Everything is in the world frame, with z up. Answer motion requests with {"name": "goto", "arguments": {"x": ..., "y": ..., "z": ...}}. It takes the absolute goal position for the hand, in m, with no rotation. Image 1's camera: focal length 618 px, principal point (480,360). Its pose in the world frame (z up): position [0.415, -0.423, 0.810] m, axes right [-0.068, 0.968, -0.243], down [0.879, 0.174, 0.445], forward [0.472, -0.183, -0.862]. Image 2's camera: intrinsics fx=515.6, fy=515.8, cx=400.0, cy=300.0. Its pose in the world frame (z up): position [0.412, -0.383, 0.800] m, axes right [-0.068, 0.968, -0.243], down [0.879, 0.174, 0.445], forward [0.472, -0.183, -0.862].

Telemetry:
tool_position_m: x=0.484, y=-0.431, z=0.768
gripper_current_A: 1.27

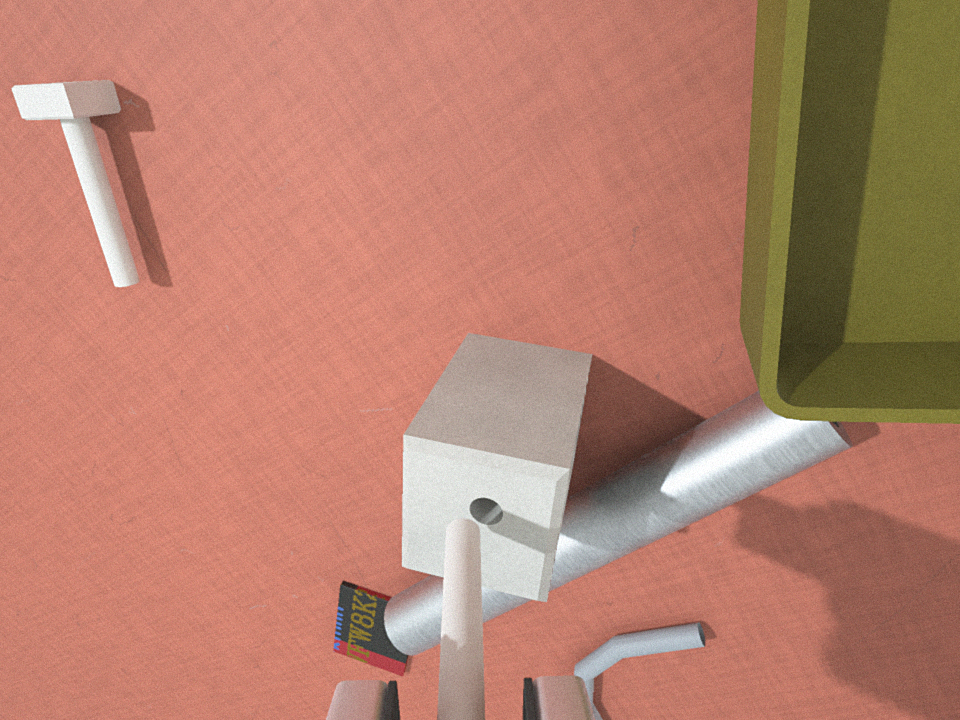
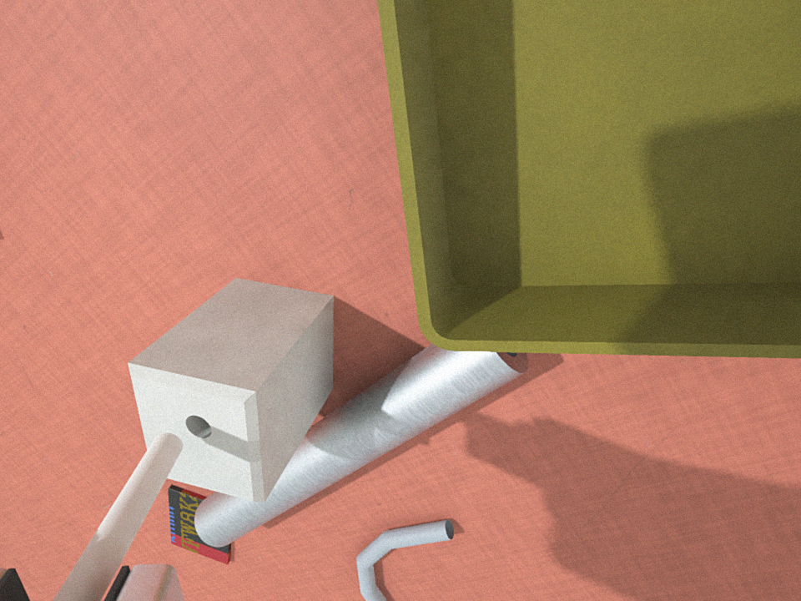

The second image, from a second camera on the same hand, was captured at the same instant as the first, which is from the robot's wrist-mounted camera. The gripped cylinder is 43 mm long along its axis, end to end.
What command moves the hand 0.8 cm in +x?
{"name": "goto", "arguments": {"x": 0.492, "y": -0.431, "z": 0.768}}

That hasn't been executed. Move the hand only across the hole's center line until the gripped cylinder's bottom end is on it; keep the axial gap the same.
{"name": "goto", "arguments": {"x": 0.484, "y": -0.429, "z": 0.768}}
